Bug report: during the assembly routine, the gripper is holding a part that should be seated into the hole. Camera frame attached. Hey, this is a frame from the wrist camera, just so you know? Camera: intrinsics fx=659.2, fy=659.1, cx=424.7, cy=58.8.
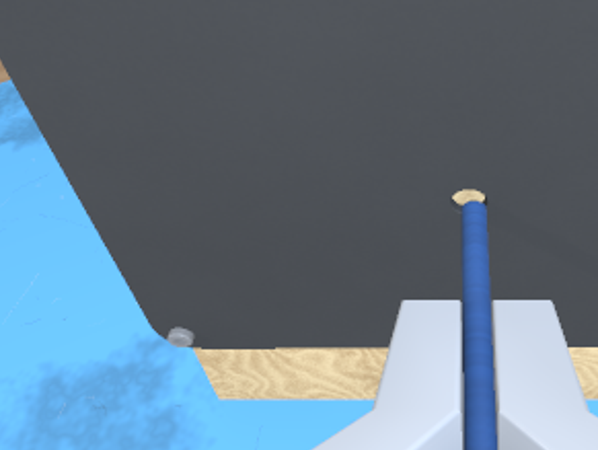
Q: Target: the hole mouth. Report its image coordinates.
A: (468, 202)
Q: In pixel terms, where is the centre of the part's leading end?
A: (473, 205)
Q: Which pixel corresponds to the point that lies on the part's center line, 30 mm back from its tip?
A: (479, 395)
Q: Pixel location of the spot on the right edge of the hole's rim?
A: (486, 202)
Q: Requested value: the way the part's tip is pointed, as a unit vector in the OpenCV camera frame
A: [0.03, -0.64, 0.77]
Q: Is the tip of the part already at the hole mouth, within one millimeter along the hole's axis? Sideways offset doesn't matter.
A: yes
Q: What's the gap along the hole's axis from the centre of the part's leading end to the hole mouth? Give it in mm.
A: 0.2 mm
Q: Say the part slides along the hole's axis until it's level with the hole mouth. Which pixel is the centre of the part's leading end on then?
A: (473, 204)
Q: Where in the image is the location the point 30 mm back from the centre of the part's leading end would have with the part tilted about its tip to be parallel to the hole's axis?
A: (480, 390)
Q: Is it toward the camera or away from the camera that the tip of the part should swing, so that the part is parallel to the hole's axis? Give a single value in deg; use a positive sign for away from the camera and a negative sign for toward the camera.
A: 3
